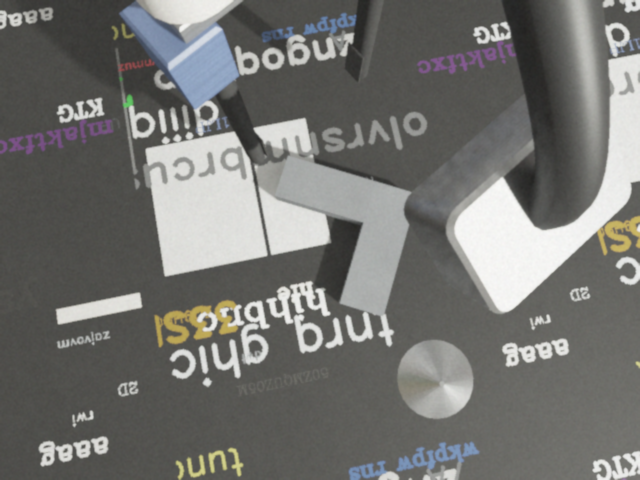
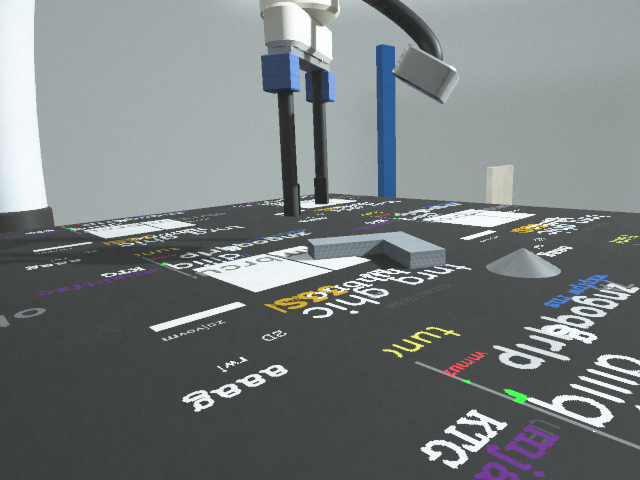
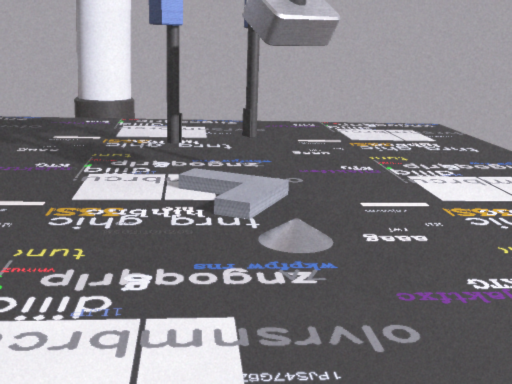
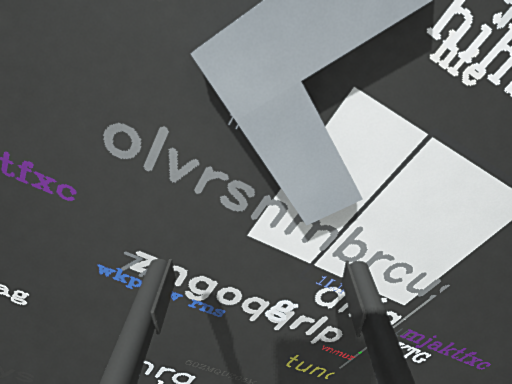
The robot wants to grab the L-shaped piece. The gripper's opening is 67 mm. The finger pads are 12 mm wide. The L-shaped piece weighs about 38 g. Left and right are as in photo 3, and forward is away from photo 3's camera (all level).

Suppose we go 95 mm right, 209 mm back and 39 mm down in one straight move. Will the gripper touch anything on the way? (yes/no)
yes
